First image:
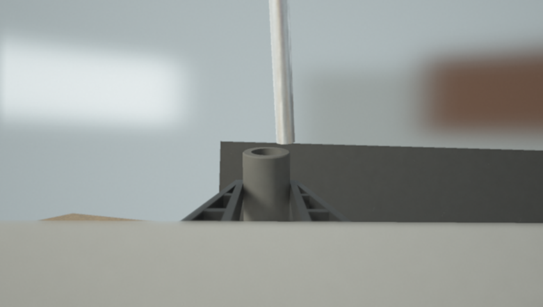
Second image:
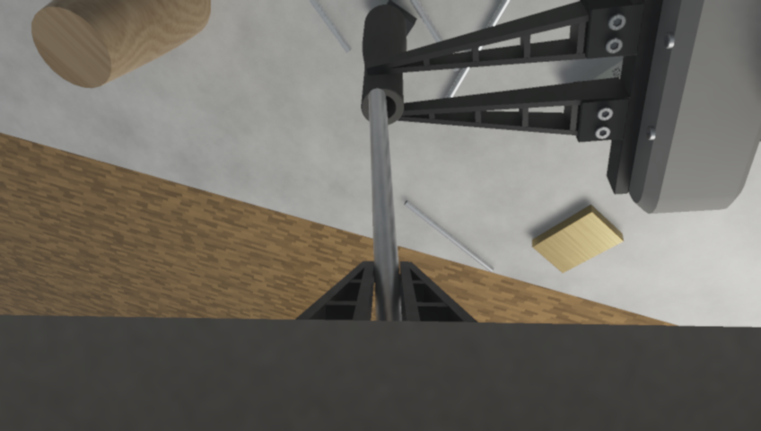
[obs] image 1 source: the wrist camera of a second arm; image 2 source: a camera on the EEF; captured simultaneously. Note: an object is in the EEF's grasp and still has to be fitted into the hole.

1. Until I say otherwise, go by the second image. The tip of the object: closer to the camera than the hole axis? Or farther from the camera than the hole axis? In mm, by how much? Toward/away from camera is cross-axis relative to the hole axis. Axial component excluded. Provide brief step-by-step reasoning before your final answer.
The second image: tip at x=377, y=96, hole at x=382, y=107
The first image: tip at x=285, y=141, hole at x=266, y=151
Let g be the gap along the axis, d the offset away from the second image's camera, and s the offset to the right in the second image
s ≈ -2.1 mm
In the second image it looks -3.9 mm out along the axis: 0.48 g + 0.87 d + 0.01 s = -3.9
In the first image it looks 3.3 mm out along the axis: 0.97 g + 0.04 d - 0.22 s = 3.3
Solving: g = 3.2 mm, d = -6.2 mm
Answer: closer, 6.2 mm
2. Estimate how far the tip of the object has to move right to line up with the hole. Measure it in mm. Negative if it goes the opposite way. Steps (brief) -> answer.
Tip at x=377, y=96, hole at x=382, y=107
Gap along the axis ≈ 3.2 mm
Pushed straight in, it lands at x=377, y=92
Its miss has a component of 5.6 px left
Scale that way ≈ 2.74 px/mm
Offset = 5.6 / 2.74 = 2.0 mm
Answer: 2.0
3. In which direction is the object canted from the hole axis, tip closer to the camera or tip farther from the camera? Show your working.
Tip at x=377, y=96
50 mm back along its center line: x=382, y=186
If it were straight, that would be at x=372, y=179
The difference has a component of 6.4 px farther from the camera
At about 2.79 px/mm, that's 6.4 / 2.79 = 2.3 mm
Its rear end leans asin(2.3 / 50) = 3° that way, so its tip points closer to the camera
Answer: closer
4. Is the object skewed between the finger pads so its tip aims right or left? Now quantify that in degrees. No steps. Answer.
left, 3 deg
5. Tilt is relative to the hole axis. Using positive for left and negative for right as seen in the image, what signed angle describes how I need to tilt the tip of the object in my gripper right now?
-3°
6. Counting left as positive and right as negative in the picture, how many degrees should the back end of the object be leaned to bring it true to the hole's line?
3°
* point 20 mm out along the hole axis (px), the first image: x=266, y=91
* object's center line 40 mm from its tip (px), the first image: x=279, y=15
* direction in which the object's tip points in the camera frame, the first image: [0.05, 0.96, 0.27]
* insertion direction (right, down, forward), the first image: [0.00, 0.98, 0.22]
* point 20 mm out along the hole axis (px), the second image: x=381, y=136
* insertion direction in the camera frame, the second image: [0.02, -0.64, 0.77]
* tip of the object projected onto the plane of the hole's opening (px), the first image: x=285, y=151
